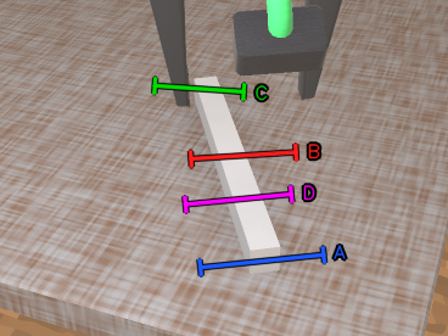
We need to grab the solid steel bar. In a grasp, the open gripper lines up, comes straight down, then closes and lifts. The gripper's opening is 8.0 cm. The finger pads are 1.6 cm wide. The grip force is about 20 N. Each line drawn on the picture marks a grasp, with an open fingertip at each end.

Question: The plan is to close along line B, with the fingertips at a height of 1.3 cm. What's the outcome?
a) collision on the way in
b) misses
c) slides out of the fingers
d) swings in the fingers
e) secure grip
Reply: e
